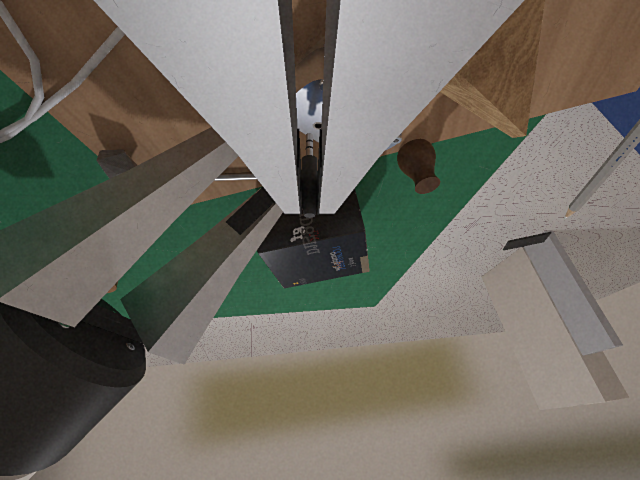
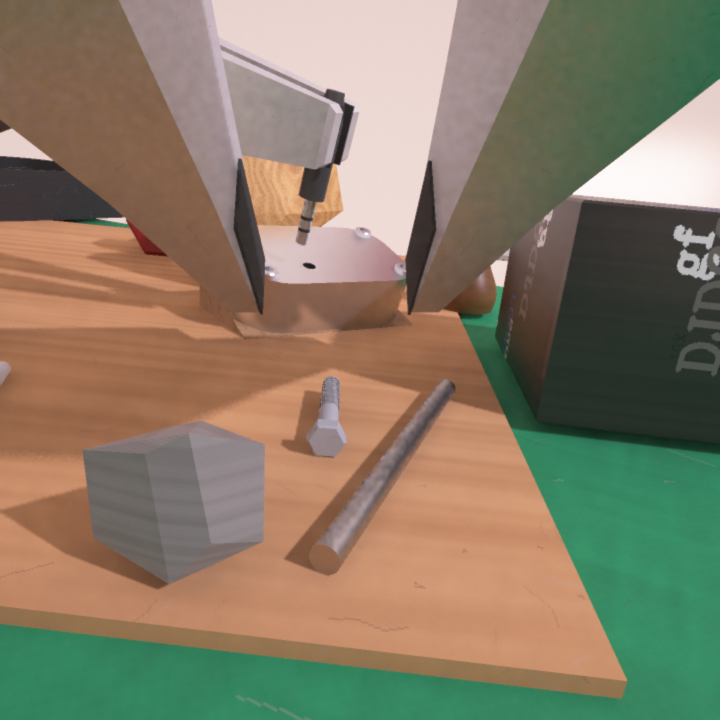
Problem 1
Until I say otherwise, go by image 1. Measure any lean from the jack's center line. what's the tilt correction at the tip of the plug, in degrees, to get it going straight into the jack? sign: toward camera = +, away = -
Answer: +2°

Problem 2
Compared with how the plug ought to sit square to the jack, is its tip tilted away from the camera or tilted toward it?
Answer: Away from the camera

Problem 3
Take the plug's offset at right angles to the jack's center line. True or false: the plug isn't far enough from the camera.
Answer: True

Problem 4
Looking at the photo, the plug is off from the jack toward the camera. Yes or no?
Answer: Yes

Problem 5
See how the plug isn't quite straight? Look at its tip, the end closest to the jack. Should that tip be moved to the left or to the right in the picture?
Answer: Right

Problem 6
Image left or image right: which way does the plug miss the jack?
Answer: Image left

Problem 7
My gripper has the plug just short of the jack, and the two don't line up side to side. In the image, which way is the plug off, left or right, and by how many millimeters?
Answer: Left, 4.1 mm

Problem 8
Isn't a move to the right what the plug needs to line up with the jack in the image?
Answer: Yes
